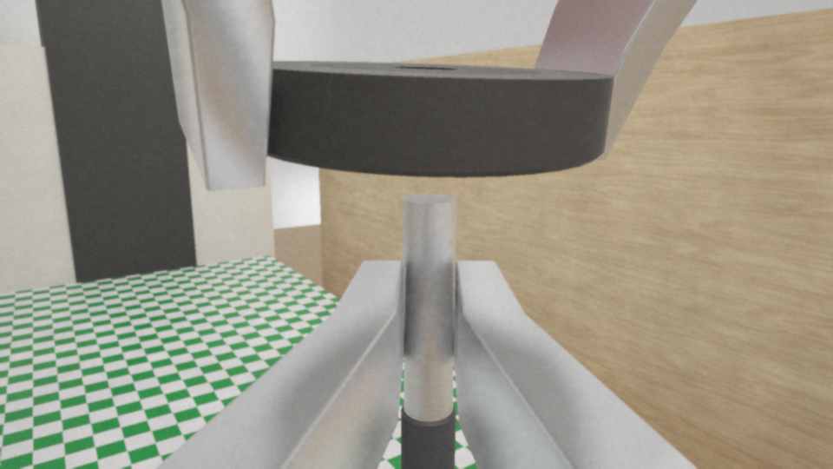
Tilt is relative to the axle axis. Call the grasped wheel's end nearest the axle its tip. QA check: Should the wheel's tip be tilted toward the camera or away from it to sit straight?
The tip should be tilted 4° toward the camera.
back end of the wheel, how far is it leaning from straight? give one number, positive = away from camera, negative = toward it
-4°
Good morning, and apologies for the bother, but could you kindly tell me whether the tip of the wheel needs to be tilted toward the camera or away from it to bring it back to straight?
Toward
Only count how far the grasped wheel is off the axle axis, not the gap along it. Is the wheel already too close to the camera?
Yes
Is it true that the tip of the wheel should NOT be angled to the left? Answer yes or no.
yes
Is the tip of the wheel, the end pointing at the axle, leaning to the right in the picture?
No
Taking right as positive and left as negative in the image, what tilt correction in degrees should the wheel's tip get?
2°
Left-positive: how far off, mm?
1 mm
